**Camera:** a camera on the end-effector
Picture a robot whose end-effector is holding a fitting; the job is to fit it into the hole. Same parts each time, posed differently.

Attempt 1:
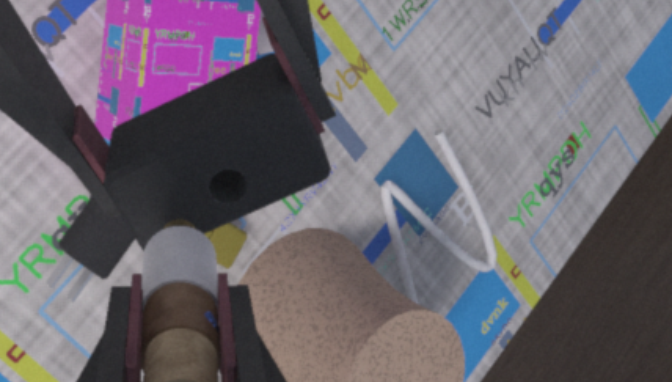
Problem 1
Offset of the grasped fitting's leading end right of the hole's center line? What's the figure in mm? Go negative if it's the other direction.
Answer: -9.3

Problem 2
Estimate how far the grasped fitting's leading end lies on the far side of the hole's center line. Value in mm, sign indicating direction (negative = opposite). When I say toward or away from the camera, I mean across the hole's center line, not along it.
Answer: 7.5

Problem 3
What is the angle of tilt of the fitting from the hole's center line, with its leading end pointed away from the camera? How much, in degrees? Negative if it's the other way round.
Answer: 4
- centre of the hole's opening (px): (228, 187)

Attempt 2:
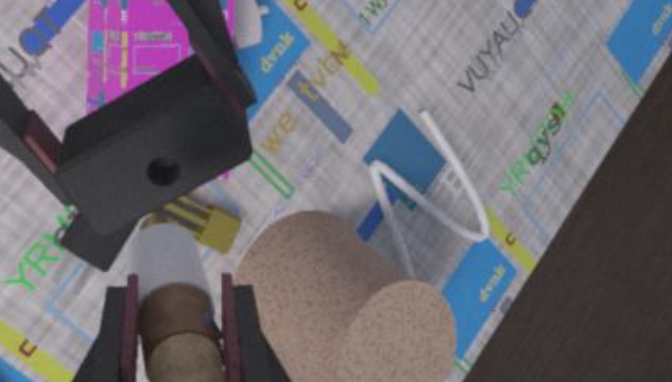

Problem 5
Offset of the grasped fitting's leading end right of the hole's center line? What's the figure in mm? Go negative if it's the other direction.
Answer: -1.0

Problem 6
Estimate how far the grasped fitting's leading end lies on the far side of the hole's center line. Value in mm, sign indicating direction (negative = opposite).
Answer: -1.2

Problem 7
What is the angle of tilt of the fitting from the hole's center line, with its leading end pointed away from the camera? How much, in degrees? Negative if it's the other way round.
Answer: 1
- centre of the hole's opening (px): (163, 172)

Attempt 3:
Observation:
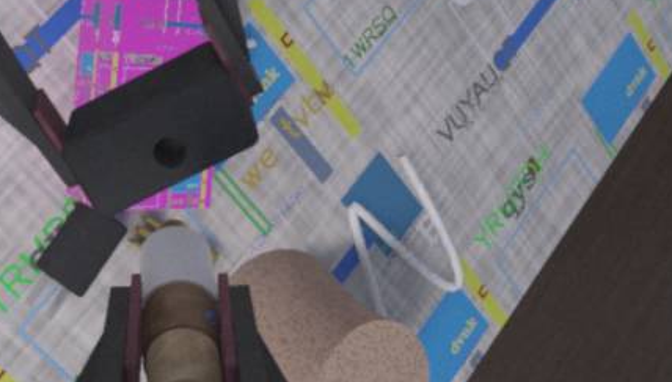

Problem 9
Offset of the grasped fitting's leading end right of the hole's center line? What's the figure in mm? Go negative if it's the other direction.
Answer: 0.2

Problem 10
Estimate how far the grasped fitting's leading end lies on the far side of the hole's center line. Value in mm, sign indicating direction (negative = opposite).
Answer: 4.4

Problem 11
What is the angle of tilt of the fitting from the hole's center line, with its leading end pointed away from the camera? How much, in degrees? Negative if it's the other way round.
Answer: 0
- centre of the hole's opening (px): (169, 153)

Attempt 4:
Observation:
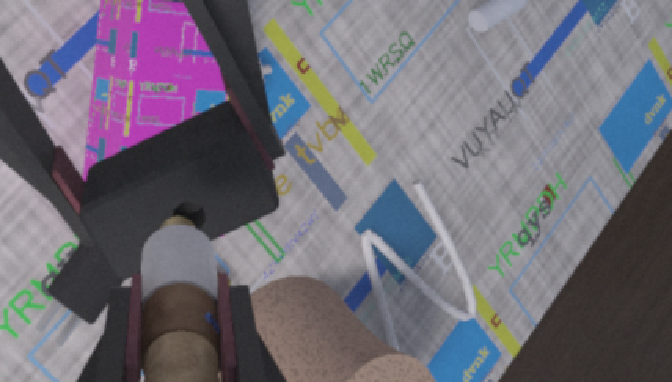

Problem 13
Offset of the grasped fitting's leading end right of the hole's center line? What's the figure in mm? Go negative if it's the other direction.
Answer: -2.2

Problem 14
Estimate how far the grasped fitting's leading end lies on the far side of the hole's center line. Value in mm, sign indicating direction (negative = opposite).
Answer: -8.0

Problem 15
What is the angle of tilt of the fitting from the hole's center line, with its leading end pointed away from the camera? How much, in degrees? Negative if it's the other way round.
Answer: -2
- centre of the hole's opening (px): (189, 217)
